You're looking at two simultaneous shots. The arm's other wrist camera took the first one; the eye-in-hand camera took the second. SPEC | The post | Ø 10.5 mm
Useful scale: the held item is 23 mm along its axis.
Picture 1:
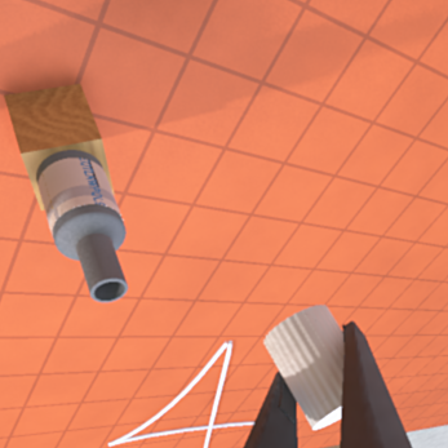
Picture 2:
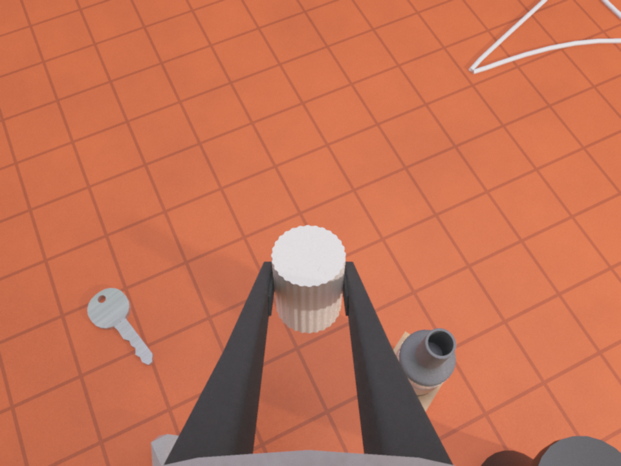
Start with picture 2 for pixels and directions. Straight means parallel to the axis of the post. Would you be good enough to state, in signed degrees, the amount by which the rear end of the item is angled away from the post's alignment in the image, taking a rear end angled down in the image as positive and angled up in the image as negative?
-12°
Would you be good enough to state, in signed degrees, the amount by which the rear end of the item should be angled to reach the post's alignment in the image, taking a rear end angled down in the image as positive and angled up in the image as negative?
+12°
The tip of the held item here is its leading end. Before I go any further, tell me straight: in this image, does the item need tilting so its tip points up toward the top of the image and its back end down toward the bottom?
Yes
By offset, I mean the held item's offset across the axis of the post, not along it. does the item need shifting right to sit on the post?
yes
